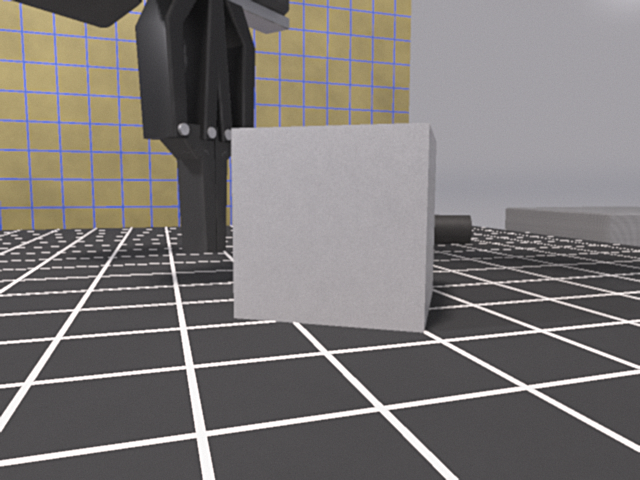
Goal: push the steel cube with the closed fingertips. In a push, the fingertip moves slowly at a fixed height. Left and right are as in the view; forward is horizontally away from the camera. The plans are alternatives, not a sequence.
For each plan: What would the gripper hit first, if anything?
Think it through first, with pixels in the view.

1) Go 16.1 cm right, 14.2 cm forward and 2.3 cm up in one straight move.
Path of the gripper's tip: [204, 250] to [466, 195]
Height above the table: 1.5 cm to 3.8 cm
Nothing is in the way.
Answer: Nothing

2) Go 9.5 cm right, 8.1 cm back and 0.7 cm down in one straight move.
Path of the gripper's tip: [204, 250] to [461, 309]
Height above the table: 1.5 cm to 0.8 cm
After 2.5 cm, a finger hits the steel cube at [290, 144].
Answer: The steel cube

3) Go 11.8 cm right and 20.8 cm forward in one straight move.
Path of the gripper's tip: [204, 250] to [394, 221]
Height above the table: 1.5 cm to 1.5 cm
After 17.4 cm, a finger hits the rod at [357, 225].
Answer: The rod
